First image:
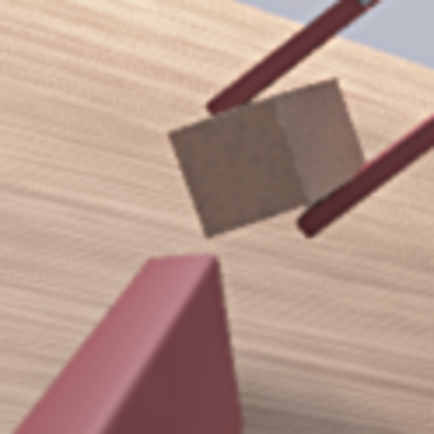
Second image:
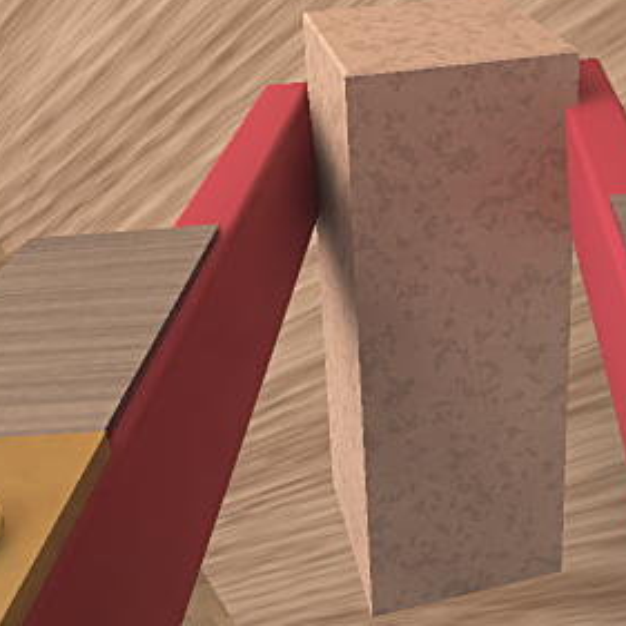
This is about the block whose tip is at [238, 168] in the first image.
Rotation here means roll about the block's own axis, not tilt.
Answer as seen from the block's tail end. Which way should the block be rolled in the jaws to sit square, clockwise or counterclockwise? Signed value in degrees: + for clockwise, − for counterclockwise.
+18
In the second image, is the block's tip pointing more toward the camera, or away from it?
away
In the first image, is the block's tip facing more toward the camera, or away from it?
toward
